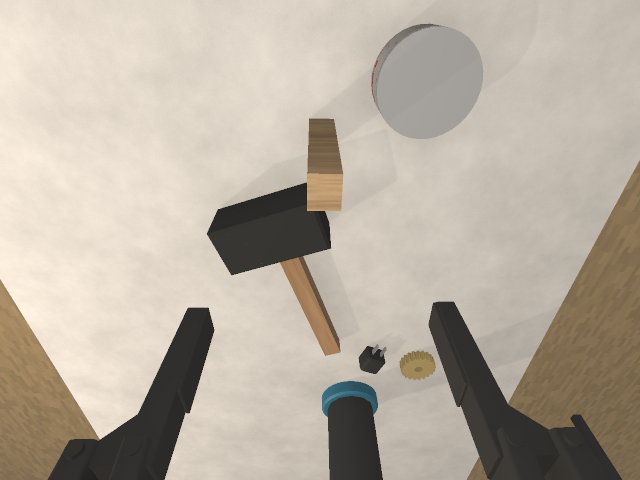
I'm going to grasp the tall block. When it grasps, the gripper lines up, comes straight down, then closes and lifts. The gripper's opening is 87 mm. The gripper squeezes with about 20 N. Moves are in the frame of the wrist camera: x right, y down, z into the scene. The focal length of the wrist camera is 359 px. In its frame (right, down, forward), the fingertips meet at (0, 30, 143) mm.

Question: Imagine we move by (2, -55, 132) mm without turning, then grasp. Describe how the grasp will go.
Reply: The fingers miss it, and close on air.

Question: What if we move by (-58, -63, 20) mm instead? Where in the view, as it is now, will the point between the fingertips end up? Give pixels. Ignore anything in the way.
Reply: (193, 168)
